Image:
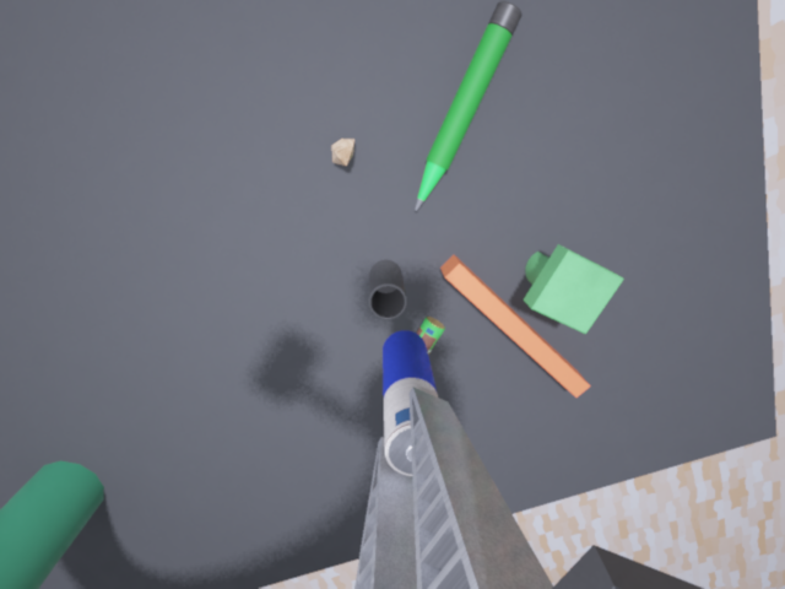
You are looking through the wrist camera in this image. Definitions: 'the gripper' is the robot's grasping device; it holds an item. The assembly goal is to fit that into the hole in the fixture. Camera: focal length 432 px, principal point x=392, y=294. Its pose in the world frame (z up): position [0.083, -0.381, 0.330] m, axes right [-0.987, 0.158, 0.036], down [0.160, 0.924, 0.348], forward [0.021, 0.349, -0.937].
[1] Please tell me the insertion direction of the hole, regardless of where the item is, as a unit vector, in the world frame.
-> [0.00, 0.00, -1.00]
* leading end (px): x=404, y=350
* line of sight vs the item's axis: 28°

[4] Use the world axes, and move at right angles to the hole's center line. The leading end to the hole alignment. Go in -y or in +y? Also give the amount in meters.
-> +y, 0.0088 m
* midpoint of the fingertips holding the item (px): x=412, y=422
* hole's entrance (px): x=387, y=302
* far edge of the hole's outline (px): x=389, y=317
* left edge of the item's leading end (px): x=382, y=352

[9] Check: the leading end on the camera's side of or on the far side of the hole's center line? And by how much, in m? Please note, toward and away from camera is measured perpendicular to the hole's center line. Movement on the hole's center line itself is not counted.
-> camera's side, 0.0093 m

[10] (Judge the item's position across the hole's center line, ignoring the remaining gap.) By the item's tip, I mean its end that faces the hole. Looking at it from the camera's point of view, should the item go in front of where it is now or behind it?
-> behind
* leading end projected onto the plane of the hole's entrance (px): x=396, y=288
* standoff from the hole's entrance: 0.0881 m

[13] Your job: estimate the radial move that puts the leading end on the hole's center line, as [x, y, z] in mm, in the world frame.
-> [7.2, 8.8, 0.0]
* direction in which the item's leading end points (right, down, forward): [-0.03, -0.35, 0.94]
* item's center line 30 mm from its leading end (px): x=408, y=384
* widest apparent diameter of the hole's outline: 34 px
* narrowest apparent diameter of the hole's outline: 31 px
